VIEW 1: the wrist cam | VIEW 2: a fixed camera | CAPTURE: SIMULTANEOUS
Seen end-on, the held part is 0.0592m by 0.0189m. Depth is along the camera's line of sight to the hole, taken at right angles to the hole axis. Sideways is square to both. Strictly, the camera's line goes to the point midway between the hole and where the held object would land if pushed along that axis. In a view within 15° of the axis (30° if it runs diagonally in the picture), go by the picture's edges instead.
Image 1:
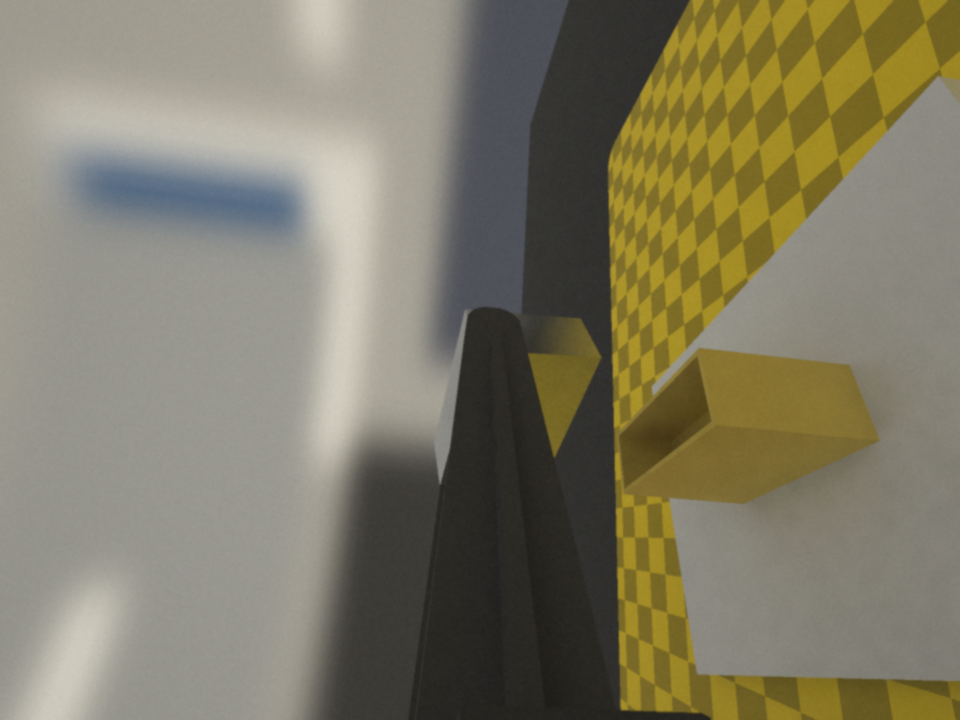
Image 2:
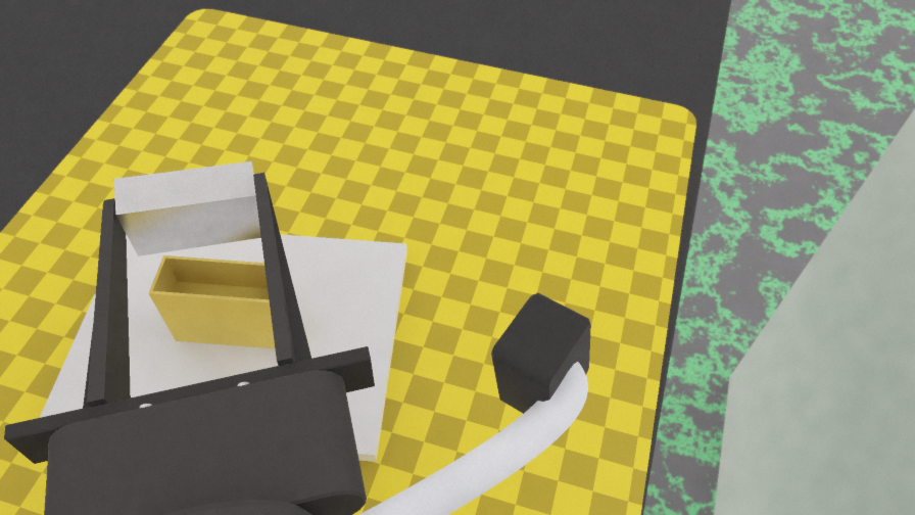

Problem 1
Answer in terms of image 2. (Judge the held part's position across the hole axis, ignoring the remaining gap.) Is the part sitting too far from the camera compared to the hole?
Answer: Yes
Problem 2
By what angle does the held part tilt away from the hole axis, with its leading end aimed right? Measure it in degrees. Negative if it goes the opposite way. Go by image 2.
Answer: -1.5
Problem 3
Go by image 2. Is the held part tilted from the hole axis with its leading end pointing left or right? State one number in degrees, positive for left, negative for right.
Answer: 1.5
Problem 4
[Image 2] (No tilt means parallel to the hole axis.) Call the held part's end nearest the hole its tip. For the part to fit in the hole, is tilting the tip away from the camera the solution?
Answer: No
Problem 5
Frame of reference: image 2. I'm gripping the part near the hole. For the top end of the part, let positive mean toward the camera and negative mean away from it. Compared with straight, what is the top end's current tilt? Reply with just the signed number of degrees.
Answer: 9.8
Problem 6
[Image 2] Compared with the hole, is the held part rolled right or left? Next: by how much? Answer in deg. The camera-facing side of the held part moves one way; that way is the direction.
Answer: right, 19.3°
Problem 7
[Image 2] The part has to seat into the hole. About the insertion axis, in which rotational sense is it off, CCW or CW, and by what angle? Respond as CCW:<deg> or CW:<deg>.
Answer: CCW:19.3
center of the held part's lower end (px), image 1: (560, 406)
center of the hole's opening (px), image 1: (656, 430)
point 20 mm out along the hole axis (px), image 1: (598, 424)
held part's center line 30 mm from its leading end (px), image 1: (474, 403)
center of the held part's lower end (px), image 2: (201, 230)
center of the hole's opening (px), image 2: (217, 278)
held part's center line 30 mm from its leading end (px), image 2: (189, 196)
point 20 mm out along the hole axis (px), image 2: (207, 255)
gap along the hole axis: 32 mm
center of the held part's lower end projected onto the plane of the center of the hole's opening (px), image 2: (217, 268)
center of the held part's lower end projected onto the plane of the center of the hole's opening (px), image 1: (651, 415)
